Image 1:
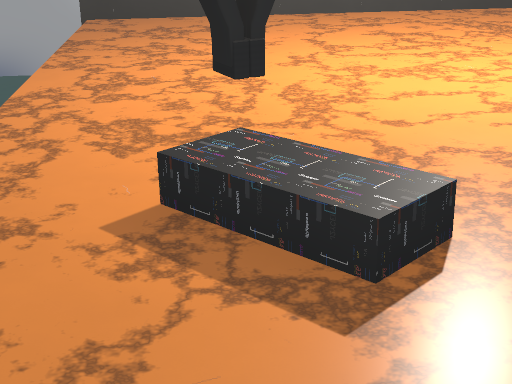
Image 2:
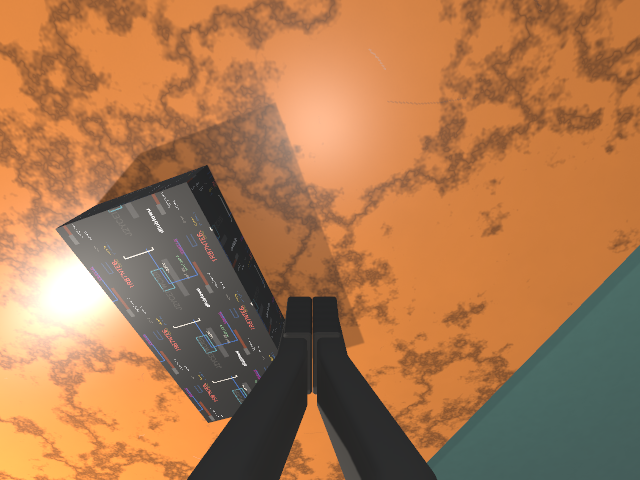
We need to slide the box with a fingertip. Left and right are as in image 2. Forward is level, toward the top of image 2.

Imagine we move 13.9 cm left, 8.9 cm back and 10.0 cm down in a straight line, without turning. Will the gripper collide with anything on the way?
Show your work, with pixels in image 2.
Path of the gripper's tip: (312, 325) to (124, 328)
Height above the table: 11.4 cm to 1.4 cm
After 14.8 cm, a finger hits the box at (140, 313).
Answer: Yes.
